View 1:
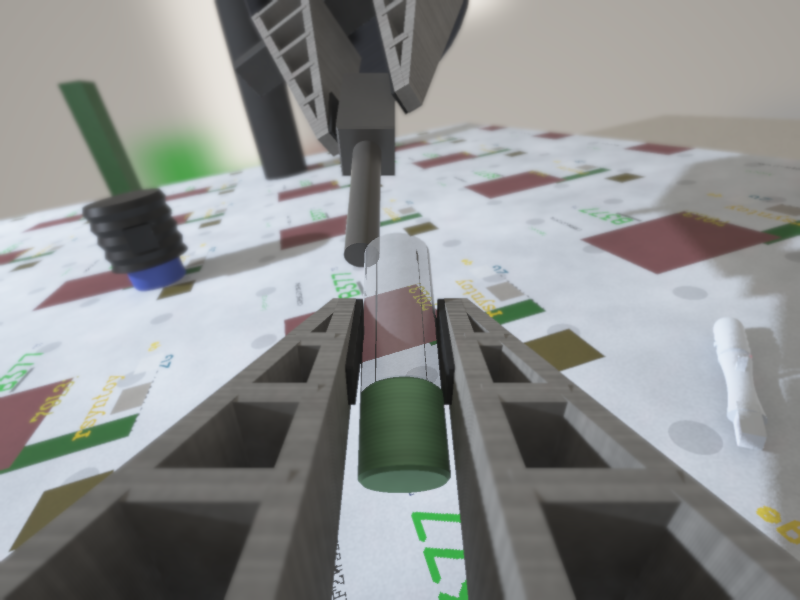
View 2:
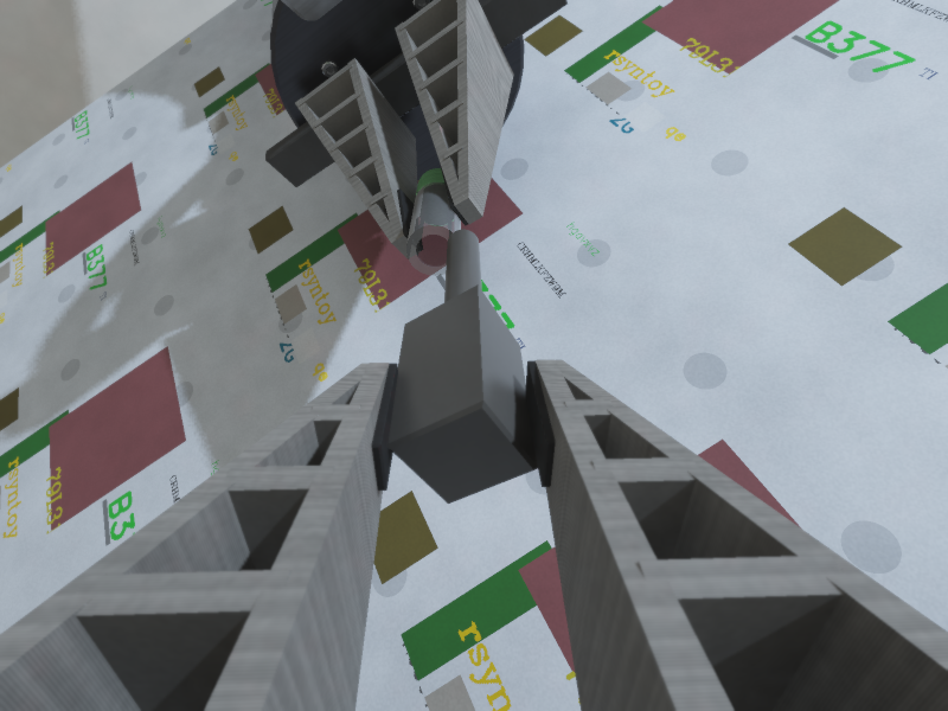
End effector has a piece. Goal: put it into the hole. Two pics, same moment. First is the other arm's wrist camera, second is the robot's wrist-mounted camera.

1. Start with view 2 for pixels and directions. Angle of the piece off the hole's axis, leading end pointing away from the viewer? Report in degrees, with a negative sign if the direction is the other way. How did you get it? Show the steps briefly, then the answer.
Leading end at (463, 244)
50 mm back along its center line: (463, 401)
If it were straight, that would be at (467, 399)
The difference has a component of 2.1 px away from the viewer
At about 5.37 px/mm, that's 2.1 / 5.37 = 0.4 mm
Its rear end leans asin(0.4 / 50) = 0° that way
So: 0
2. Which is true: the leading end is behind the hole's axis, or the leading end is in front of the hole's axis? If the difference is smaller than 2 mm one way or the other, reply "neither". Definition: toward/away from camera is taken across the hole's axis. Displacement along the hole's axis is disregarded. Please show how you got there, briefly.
View 2: leading end at (463, 244), hole at (433, 251)
View 1: leading end at (361, 255), hole at (397, 256)
Let g be the gap along the axis, d the offset away from view 2's camera, and s the offset to the right in view 2
s ≈ 6.4 mm
In view 2 it looks -2.1 mm out along the axis: 0.43 g + 0.9 d - 0.06 s = -2.1
In view 1 it looks 0.4 mm out along the axis: 0.73 g - 0.57 d - 0.37 s = 0.4
Solving: g = 1.7 mm, d = -2.7 mm
So: In front
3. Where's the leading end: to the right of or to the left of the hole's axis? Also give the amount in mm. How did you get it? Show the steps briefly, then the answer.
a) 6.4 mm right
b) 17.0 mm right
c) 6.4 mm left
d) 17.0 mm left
Leading end at (463, 244), hole at (433, 251)
Gap along the axis ≈ 1.7 mm
Pushed straight in, it lands at (463, 241)
Its miss has a component of 28.9 px to the right
Scale that way ≈ 4.52 px/mm
Offset = 28.9 / 4.52 = 6.4 mm
So: a
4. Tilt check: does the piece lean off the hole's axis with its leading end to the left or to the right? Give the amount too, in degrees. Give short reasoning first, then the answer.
Leading end at (463, 244)
50 mm back along its center line: (463, 401)
If it were straight, that would be at (467, 399)
The difference has a component of 3.5 px to the left
At about 7.23 px/mm, that's 3.5 / 7.23 = 0.5 mm
Its rear end leans asin(0.5 / 50) = 1° that way, so its leading end points to the right
So: Right, 1°
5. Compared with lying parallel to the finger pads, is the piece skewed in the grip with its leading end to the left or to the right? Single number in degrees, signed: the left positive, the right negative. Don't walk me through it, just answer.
-1
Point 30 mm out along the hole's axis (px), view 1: (394, 161)
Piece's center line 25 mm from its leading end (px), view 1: (366, 175)
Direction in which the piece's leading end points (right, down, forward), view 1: [0.02, 0.79, -0.61]
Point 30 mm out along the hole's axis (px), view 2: (427, 326)
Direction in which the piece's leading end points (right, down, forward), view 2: [-0.02, -0.61, 0.79]
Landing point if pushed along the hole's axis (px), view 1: (361, 262)
